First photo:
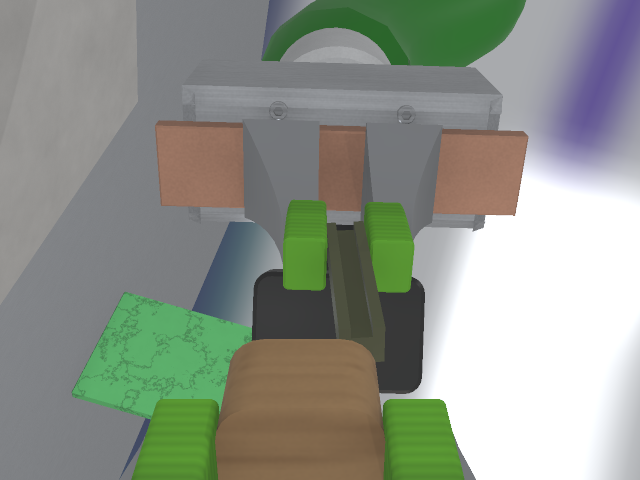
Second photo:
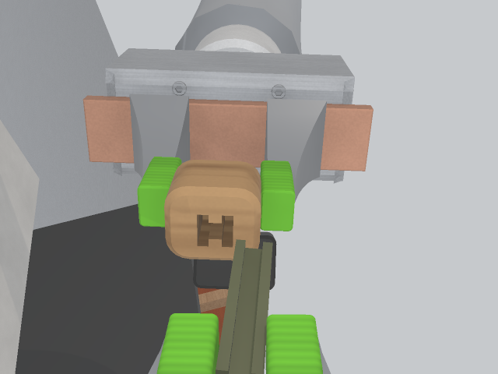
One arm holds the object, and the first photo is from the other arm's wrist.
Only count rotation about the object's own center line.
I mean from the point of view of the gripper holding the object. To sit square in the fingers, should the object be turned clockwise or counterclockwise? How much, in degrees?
3.4° counterclockwise

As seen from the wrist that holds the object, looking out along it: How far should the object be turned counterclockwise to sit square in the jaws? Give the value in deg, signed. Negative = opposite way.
+3.4
